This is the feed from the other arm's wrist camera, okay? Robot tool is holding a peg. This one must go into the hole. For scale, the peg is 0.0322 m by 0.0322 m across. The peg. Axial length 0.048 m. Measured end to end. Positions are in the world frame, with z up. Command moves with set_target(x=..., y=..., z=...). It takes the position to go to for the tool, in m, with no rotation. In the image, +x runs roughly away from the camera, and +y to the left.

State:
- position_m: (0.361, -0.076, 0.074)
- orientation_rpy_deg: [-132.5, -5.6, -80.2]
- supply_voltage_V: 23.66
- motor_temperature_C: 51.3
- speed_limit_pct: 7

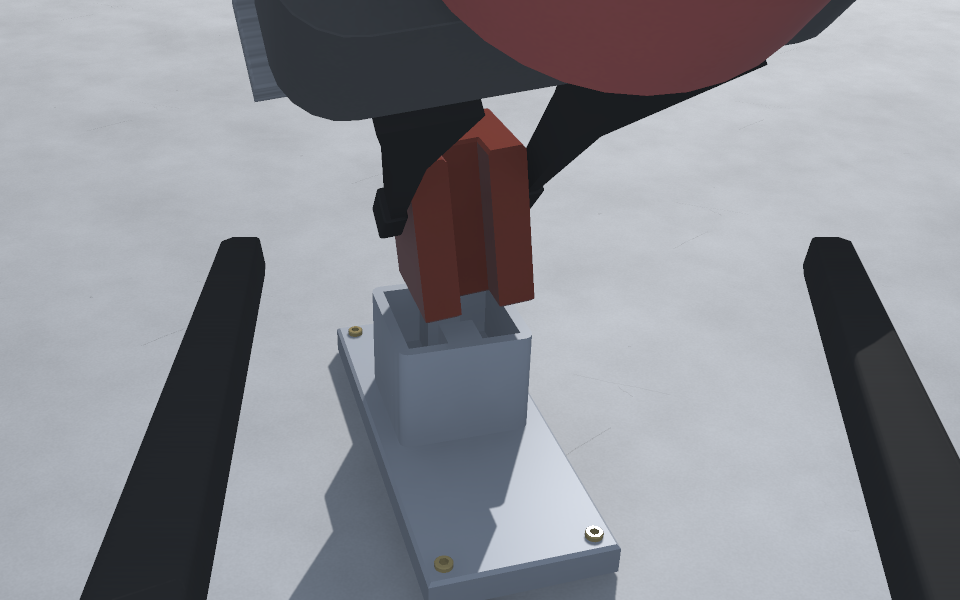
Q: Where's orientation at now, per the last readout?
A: [-132.5, -5.6, -80.2]

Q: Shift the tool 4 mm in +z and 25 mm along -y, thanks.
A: set_target(x=0.361, y=-0.101, z=0.078)
